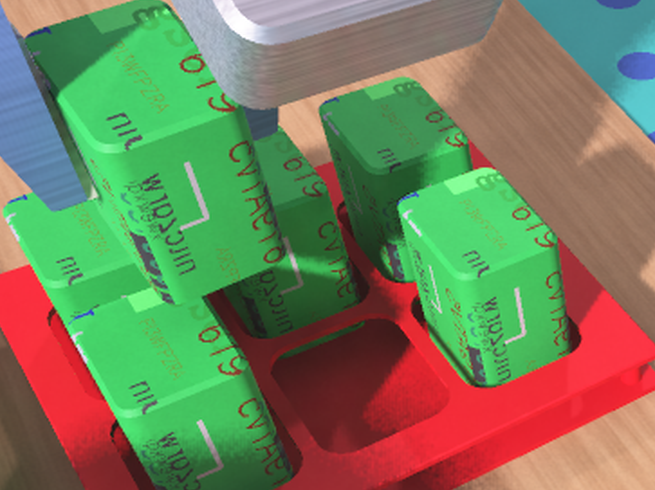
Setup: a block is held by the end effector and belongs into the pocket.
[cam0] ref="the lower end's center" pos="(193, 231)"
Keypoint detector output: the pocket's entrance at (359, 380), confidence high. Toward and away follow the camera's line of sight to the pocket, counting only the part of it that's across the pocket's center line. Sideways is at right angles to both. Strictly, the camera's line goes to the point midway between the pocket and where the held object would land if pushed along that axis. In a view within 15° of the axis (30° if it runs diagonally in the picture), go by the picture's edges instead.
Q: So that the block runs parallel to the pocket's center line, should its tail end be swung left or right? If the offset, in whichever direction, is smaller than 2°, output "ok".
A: ok

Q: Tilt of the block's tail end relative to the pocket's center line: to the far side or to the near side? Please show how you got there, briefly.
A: If it were straight, the block would be seen about 52° from end-on
It's seen about 42° from end-on
Its tail end leans 52 - 42 = 10° to the near side, so its lower end points to the far side
Final answer: Near side

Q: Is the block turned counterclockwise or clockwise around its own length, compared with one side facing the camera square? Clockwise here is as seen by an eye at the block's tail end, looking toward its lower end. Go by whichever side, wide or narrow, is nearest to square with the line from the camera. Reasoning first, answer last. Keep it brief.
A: Across its lower end, its midline runs from (135, 255) to (249, 209)
Square to the camera, that would run from (131, 247) to (253, 216)
So it's rolled about 11° counterclockwise
Final answer: Counterclockwise

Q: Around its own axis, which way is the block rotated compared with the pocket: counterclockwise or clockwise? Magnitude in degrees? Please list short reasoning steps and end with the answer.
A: Across its lower end, its midline runs from (135, 255) to (249, 209)
Matched to the pocket, that would run from (134, 252) to (251, 211)
So it's rolled about 3° counterclockwise
Final answer: 3° counterclockwise

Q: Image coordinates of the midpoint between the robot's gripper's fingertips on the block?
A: (164, 165)

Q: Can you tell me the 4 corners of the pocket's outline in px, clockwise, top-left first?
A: (259, 356), (386, 305), (461, 403), (330, 463)

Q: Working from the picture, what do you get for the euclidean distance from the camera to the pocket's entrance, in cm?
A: 29.9 cm

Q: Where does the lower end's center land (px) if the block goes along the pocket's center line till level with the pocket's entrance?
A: (254, 377)

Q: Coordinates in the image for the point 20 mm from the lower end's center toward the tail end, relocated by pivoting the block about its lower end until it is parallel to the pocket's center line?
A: (158, 147)
